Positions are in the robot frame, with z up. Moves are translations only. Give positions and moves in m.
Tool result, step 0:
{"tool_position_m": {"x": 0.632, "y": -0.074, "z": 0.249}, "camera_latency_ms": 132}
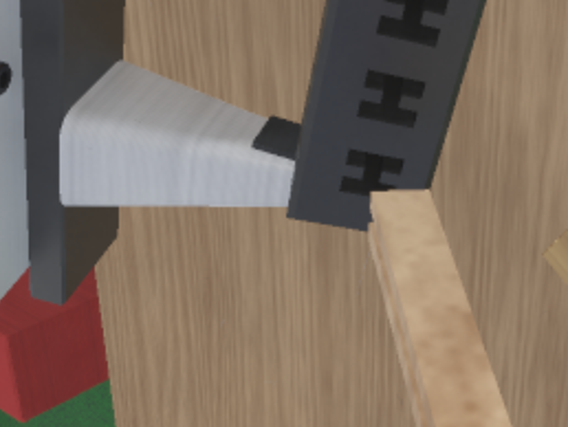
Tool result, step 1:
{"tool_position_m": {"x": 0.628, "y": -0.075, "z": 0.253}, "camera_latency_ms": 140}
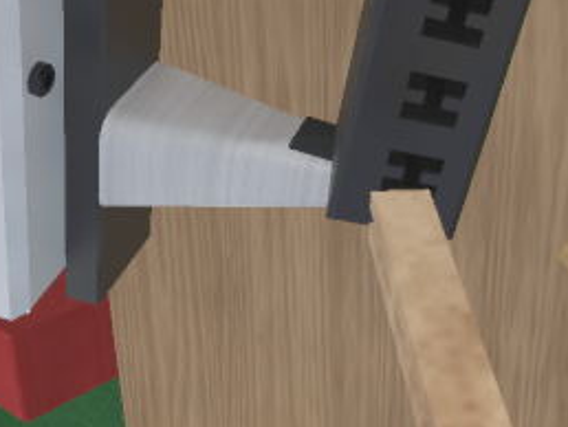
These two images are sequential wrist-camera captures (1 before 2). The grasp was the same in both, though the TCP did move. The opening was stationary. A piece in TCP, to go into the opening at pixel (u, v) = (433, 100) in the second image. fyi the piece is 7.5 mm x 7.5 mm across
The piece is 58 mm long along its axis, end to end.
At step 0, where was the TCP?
{"x": 0.632, "y": -0.074, "z": 0.249}
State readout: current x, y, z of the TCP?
{"x": 0.628, "y": -0.075, "z": 0.253}
